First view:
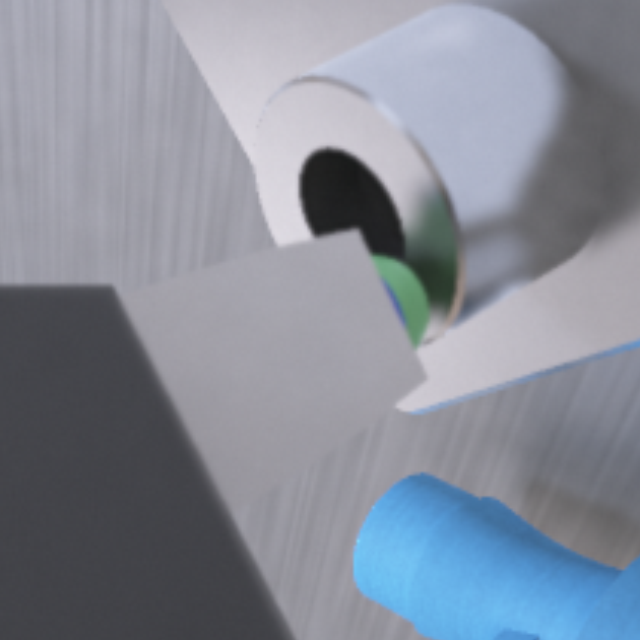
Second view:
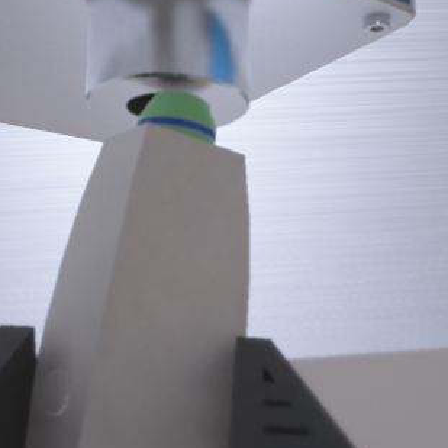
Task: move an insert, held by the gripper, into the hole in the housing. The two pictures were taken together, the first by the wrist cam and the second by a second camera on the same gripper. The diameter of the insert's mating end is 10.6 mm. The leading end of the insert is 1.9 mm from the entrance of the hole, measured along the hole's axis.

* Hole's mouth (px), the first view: x=350, y=217
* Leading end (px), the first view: x=393, y=302
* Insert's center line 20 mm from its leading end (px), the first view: x=197, y=393
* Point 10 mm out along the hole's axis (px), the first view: x=253, y=270
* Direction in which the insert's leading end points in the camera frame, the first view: [0.83, -0.35, 0.43]
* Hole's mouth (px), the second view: x=168, y=107
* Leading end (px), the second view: x=181, y=101
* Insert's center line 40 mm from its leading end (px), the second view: x=132, y=408
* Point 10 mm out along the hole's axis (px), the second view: x=166, y=174
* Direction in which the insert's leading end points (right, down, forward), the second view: [0.14, -0.96, 0.24]
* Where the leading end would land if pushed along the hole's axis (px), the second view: x=181, y=88
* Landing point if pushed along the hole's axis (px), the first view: x=411, y=291
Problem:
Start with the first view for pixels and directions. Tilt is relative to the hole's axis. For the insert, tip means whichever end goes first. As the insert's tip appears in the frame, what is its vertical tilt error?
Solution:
Tip tilted down
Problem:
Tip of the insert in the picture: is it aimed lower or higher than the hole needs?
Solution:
lower
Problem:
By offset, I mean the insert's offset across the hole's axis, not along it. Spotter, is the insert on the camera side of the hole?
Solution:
Yes
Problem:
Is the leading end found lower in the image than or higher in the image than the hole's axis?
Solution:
Lower
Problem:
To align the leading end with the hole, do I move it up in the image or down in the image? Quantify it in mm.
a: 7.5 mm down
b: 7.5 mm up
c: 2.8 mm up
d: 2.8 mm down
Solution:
b
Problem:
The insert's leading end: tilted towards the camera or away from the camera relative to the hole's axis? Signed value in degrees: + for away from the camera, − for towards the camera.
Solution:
+6.4
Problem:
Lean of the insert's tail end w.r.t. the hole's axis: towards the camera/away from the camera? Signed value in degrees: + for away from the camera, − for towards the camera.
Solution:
-6.4
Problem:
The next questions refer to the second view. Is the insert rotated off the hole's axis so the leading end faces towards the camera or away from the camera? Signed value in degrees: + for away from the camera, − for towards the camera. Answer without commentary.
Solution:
-0.7
